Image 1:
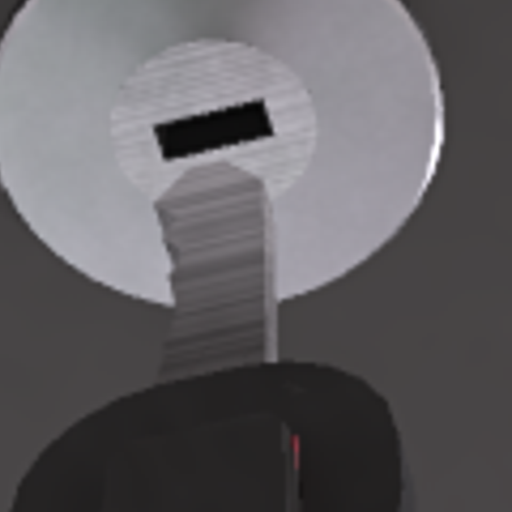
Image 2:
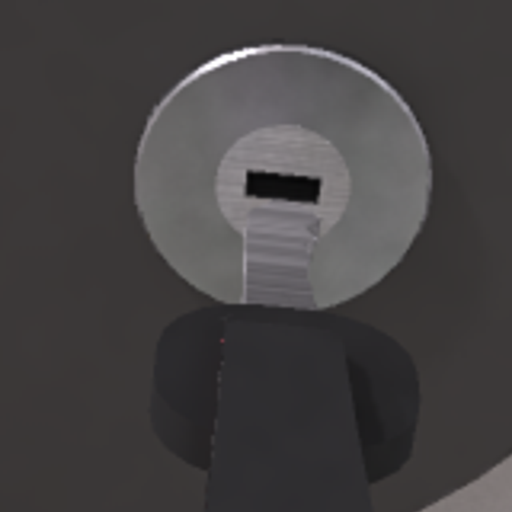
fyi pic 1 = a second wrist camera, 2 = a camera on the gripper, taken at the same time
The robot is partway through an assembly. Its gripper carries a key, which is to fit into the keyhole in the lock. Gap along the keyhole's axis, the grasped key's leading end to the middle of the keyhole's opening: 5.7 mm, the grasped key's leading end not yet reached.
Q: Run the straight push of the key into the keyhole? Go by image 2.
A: Yes. It's lined up and straight, so slide it straight in.
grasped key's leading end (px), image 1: (212,180)
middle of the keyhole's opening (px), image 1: (213,130)
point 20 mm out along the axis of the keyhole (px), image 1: (212,324)
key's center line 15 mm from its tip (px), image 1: (211,331)
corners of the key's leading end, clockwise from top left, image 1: (190,168), (223,160), (234,193), (201,201)
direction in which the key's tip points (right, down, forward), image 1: [0.00, -0.62, 0.78]
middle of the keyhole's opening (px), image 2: (282,187)
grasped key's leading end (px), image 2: (283,213)
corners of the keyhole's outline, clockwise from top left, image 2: (247,169), (322,177), (318,204), (244,196)
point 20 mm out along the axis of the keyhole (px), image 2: (283,286)
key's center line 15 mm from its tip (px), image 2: (284,290)
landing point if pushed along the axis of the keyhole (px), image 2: (283,187)
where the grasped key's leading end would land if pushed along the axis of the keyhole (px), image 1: (212,130)
